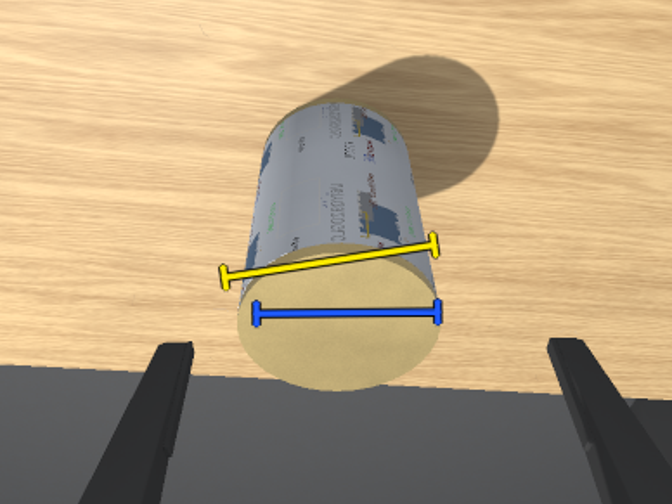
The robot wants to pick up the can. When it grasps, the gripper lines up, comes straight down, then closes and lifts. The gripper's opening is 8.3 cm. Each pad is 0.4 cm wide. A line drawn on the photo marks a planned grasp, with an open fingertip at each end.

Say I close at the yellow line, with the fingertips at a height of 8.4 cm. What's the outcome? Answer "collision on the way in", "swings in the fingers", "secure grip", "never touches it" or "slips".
secure grip
